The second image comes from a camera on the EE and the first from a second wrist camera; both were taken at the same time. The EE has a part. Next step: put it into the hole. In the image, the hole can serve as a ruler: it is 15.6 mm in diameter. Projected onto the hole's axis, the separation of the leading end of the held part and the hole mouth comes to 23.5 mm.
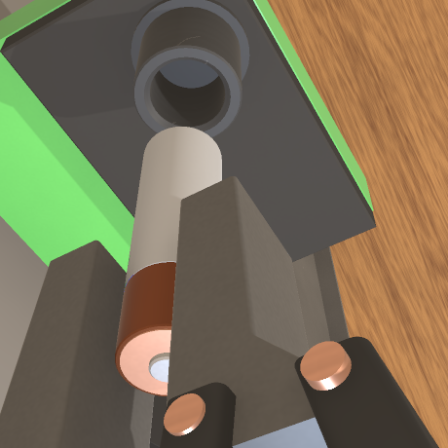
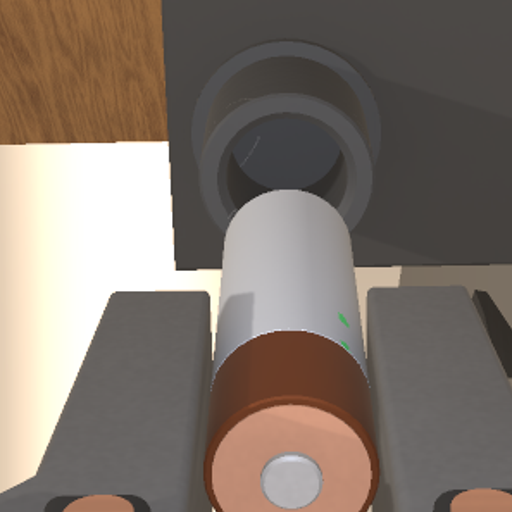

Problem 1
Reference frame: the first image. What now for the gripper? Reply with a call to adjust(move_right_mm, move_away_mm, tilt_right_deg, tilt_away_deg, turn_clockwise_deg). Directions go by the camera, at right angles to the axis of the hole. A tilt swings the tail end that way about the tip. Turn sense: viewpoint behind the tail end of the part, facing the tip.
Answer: adjust(0.0, 0.1, 0, 0, 0)
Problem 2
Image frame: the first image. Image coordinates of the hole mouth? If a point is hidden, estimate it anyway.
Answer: (187,96)
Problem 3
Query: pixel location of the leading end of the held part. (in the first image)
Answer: (182,159)
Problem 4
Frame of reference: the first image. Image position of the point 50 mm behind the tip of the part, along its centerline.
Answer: (167,363)
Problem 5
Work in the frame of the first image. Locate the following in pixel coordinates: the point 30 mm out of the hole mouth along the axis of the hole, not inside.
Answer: (181,179)
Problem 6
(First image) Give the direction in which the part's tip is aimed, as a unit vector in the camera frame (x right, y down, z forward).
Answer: [-0.01, -0.62, 0.78]
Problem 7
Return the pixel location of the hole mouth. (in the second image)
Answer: (287,180)
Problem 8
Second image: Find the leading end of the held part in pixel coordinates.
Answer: (287,248)
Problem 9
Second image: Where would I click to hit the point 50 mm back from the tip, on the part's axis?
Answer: (291,476)
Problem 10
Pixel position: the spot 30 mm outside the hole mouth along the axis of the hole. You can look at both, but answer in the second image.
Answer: (288,269)
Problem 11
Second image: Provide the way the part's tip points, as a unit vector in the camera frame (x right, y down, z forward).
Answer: [0.01, -0.41, 0.91]
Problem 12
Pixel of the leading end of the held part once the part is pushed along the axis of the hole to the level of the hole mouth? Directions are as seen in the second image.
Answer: (286,180)
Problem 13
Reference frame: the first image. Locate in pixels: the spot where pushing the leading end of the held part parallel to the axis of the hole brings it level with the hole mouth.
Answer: (187,96)
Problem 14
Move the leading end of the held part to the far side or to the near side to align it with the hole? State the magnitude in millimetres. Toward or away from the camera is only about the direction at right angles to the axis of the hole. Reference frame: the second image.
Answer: near side, 0.1 mm
